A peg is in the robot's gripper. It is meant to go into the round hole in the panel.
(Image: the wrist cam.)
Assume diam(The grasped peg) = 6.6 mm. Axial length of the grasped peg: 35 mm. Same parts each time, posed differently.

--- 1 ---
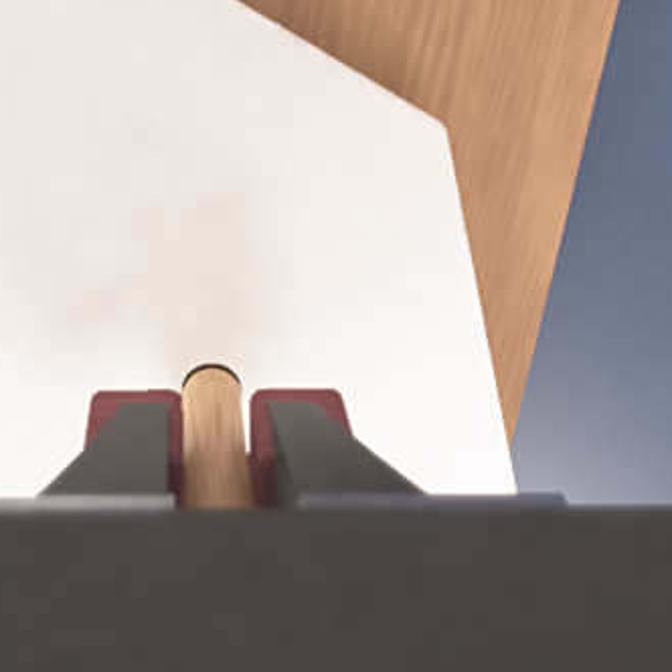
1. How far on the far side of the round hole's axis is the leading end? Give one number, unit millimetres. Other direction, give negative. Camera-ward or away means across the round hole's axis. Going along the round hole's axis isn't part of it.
0.0
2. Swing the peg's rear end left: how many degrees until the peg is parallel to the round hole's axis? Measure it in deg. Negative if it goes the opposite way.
0
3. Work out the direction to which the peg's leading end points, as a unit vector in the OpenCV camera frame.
[0.01, -0.41, 0.91]

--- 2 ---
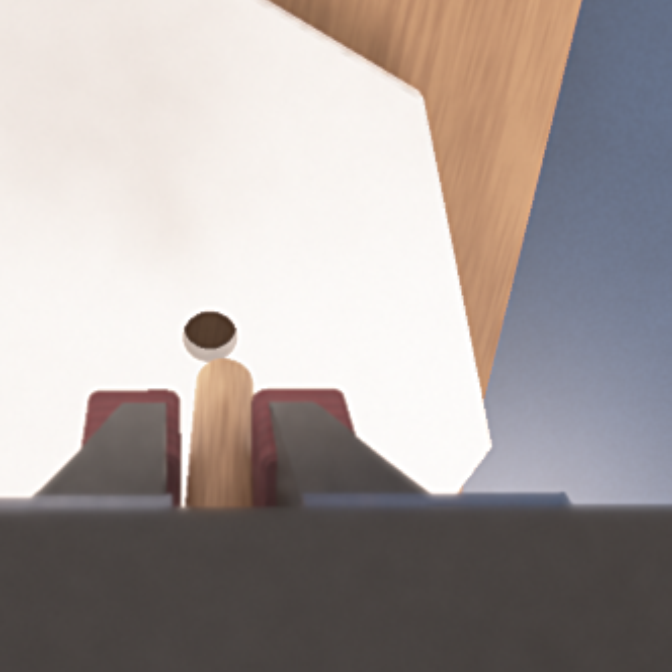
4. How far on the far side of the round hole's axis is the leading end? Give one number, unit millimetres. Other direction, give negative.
-1.7
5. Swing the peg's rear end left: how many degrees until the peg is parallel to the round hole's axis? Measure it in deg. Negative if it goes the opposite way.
-2
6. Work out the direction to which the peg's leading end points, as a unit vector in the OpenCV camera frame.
[0.06, -0.48, 0.88]

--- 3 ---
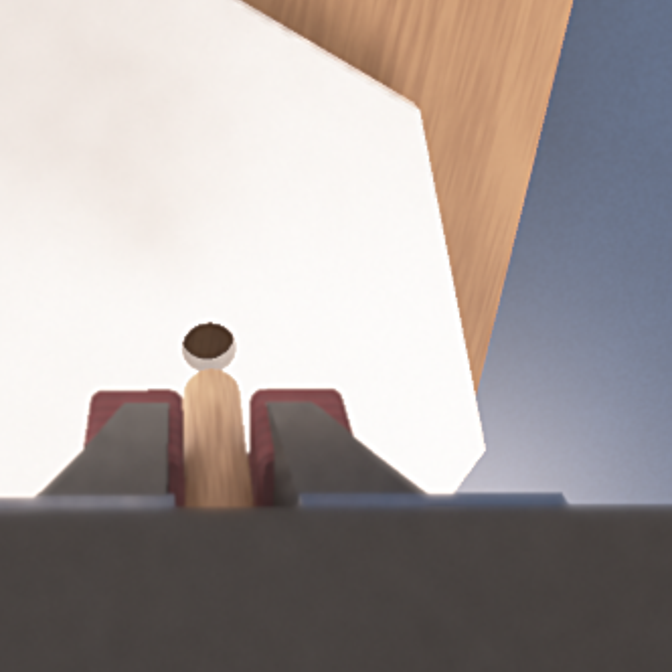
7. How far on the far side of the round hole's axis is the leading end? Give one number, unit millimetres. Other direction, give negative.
-2.4
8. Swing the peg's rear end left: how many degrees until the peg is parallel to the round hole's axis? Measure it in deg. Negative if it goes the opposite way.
-1
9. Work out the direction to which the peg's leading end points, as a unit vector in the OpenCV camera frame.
[0.01, -0.41, 0.91]

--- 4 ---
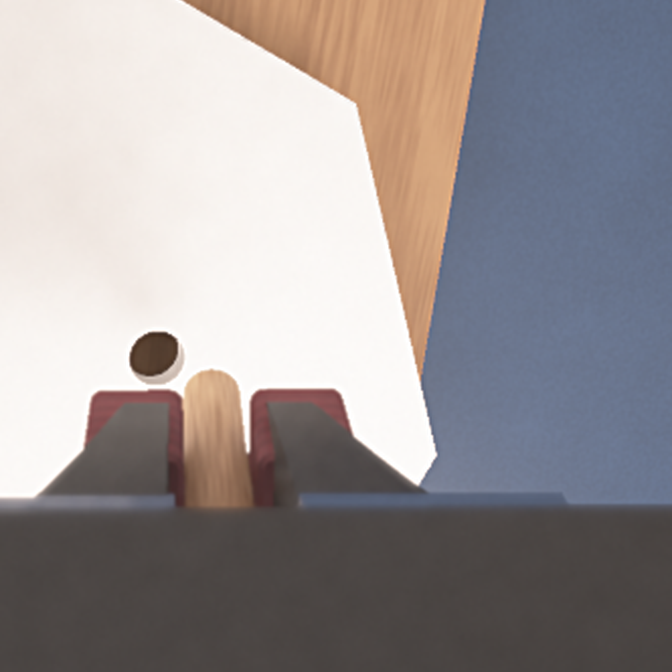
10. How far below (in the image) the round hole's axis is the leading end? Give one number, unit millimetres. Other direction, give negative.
0.9
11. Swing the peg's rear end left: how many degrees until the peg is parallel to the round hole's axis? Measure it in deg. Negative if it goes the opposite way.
-10
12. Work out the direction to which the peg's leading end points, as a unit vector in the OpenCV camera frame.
[0.01, -0.41, 0.91]

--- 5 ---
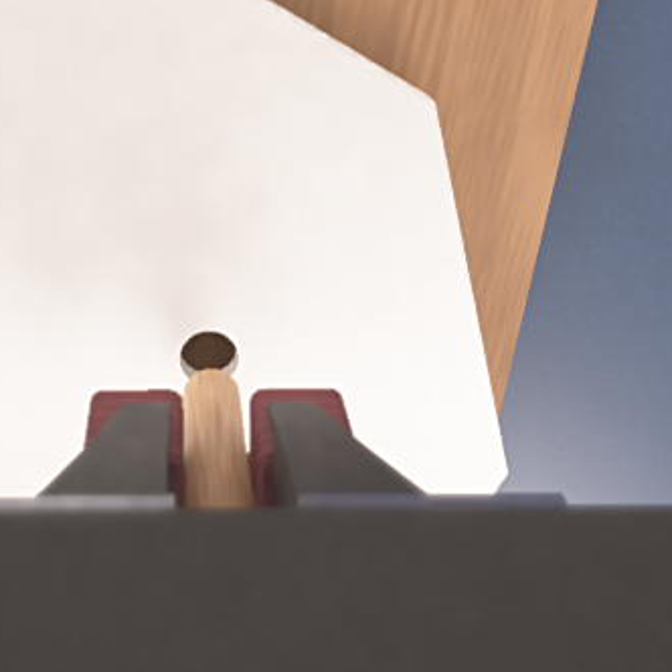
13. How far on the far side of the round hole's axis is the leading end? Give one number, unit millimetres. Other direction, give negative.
1.6
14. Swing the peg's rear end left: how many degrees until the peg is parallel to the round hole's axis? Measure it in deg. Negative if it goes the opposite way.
0
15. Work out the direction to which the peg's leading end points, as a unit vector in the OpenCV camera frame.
[0.00, -0.40, 0.91]

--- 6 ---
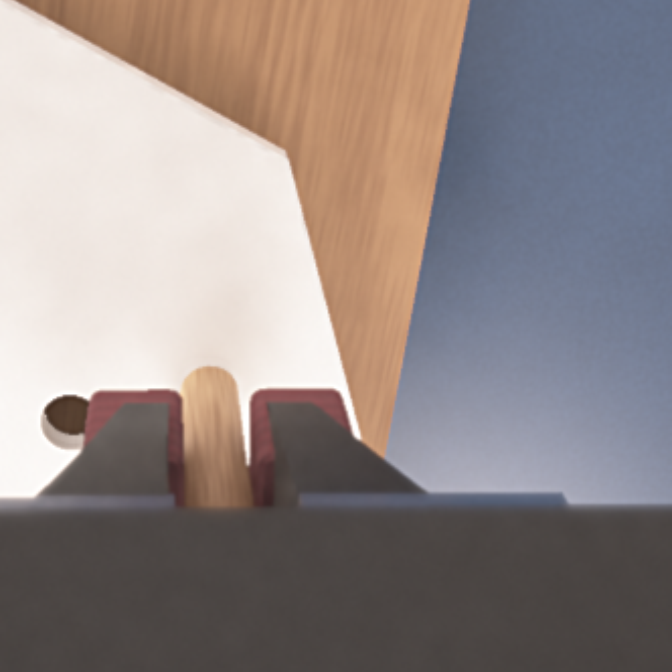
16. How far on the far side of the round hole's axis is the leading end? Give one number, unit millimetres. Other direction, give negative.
-4.8
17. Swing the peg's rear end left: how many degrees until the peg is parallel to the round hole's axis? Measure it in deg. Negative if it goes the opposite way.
1
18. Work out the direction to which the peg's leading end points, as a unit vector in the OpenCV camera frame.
[0.00, -0.43, 0.90]

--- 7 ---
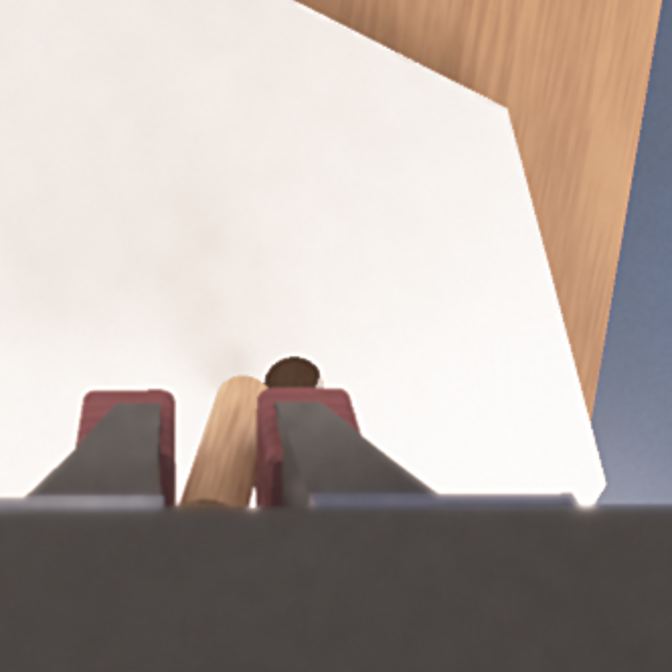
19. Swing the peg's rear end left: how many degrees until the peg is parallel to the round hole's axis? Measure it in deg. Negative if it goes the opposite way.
-8
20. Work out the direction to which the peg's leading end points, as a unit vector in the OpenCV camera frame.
[0.15, -0.36, 0.92]

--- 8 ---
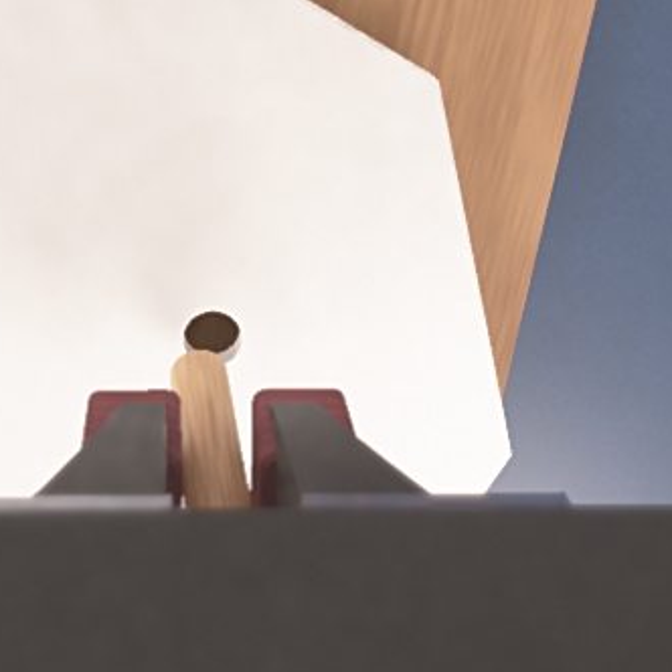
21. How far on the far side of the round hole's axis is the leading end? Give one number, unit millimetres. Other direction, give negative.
1.1
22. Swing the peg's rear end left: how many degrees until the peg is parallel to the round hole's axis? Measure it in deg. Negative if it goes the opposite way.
3
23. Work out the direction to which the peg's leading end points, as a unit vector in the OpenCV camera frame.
[-0.05, -0.53, 0.84]
